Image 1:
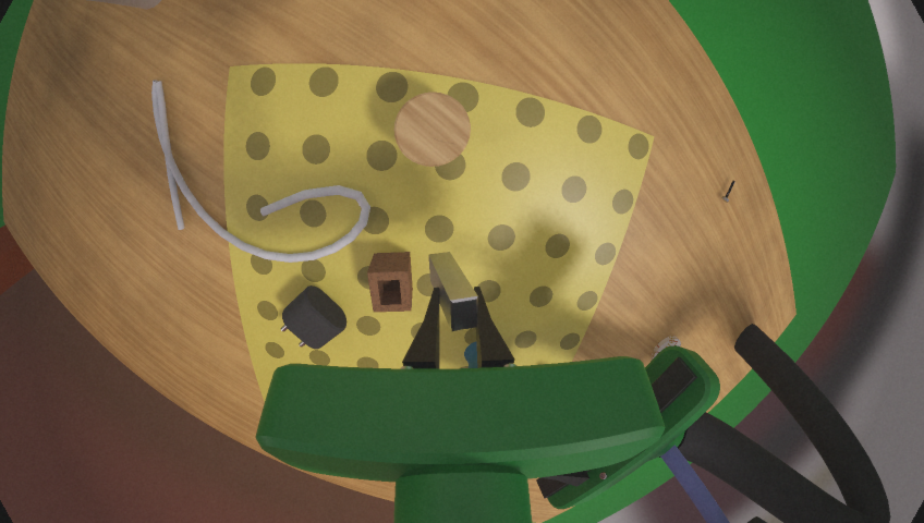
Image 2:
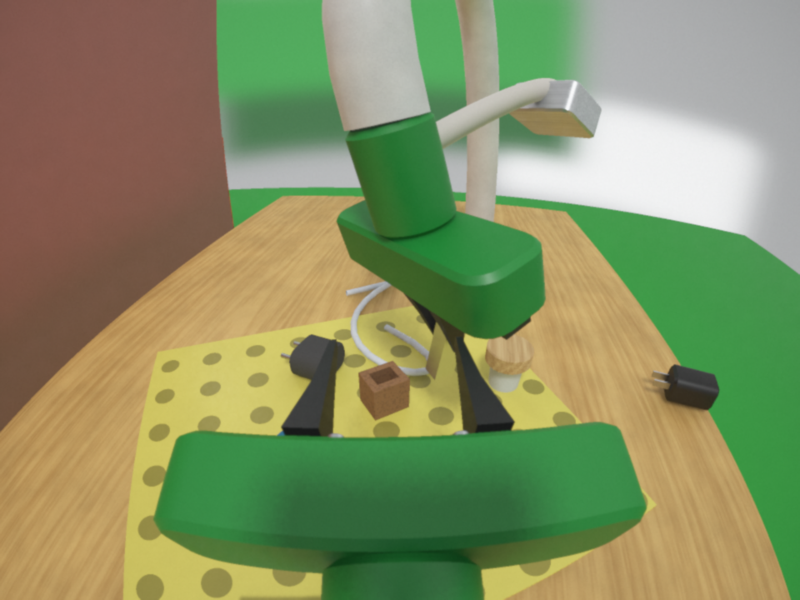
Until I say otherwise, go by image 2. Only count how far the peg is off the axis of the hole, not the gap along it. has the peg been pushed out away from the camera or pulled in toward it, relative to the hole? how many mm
pulled in toward the camera, 12.3 mm

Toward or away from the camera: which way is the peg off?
Toward the camera

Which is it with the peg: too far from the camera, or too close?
Too close to the camera, 12.3 mm.

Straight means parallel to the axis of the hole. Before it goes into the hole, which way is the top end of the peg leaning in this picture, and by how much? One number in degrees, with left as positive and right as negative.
-6.6°

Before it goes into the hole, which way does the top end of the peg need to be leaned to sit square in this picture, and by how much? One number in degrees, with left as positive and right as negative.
6.6°

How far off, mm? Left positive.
-38.3 mm

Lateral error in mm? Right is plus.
38.3 mm

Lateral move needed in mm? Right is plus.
-38.3 mm

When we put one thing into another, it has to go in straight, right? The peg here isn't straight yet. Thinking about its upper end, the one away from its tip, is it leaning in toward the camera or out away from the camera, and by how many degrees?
In toward the camera, 7.5 degrees.

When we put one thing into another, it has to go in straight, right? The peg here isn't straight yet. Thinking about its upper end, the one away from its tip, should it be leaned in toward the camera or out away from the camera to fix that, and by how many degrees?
Out away from the camera, 7.5 degrees.
